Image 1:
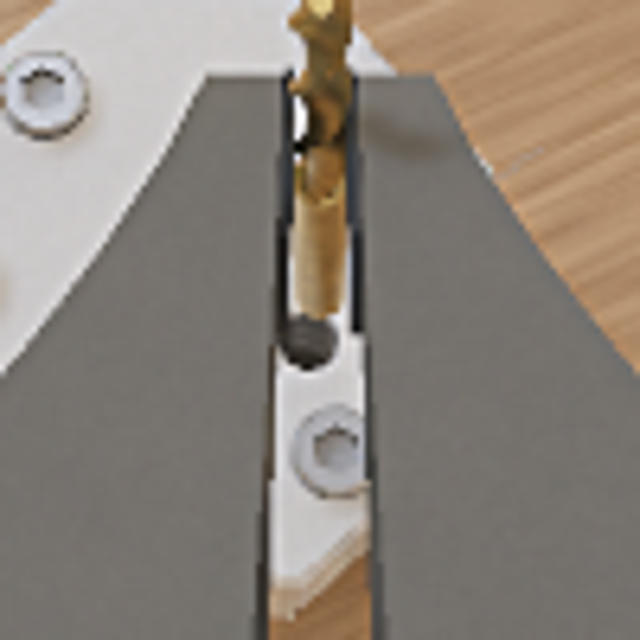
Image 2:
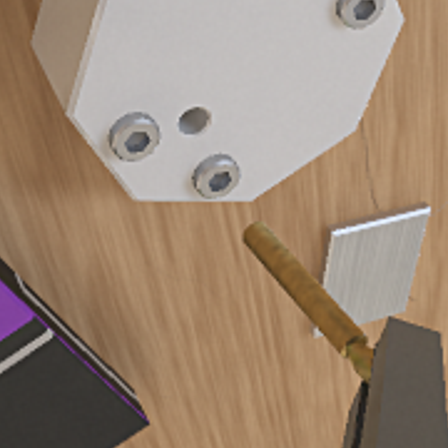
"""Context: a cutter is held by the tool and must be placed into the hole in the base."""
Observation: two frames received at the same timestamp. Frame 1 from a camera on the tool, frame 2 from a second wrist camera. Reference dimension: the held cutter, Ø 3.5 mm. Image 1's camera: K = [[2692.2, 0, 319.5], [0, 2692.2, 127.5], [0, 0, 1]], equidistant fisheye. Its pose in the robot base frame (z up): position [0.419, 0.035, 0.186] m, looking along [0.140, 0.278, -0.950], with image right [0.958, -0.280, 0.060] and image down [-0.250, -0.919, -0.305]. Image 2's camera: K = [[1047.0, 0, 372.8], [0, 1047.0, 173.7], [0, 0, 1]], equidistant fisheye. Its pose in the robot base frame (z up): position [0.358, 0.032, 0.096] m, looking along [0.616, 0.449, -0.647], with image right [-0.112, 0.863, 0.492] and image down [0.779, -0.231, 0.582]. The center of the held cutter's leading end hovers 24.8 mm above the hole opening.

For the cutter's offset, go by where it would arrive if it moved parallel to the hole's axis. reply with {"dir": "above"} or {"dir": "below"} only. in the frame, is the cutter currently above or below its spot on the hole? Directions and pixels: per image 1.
{"dir": "below"}
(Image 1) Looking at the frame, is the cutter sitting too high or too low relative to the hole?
Too low
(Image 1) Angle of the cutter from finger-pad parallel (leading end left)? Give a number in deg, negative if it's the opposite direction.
0.0
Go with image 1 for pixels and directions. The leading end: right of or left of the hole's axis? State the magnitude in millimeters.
left, 0.7 mm
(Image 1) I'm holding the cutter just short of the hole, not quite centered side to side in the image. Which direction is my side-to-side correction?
Rightward.
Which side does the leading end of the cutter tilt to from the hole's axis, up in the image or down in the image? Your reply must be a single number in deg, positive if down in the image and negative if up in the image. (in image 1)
4.1
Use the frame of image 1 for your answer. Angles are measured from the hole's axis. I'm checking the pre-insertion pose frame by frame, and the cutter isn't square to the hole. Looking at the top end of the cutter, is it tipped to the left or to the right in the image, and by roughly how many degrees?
To the left, about 3.4°
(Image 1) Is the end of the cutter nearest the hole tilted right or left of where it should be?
right
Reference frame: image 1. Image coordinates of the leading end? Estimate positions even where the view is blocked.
x=319, y=295
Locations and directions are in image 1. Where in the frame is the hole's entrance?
x=309, y=340
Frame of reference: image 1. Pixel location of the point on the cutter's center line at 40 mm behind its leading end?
x=319, y=57
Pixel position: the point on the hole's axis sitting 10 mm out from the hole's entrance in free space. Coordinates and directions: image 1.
x=317, y=309
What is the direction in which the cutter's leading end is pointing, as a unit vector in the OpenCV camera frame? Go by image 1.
[0.00, 0.37, 0.93]
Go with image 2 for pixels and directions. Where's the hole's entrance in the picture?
x=194, y=122
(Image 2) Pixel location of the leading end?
x=253, y=231
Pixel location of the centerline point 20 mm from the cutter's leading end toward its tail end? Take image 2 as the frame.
x=346, y=336
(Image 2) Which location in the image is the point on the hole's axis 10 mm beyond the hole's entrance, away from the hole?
x=223, y=164
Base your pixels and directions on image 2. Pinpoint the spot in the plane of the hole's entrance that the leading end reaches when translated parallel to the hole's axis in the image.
x=177, y=118
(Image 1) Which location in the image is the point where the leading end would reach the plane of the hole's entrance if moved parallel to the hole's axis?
x=300, y=376
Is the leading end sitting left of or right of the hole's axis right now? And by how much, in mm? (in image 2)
left, 1.5 mm
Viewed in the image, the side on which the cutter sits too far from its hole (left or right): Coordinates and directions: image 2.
Left
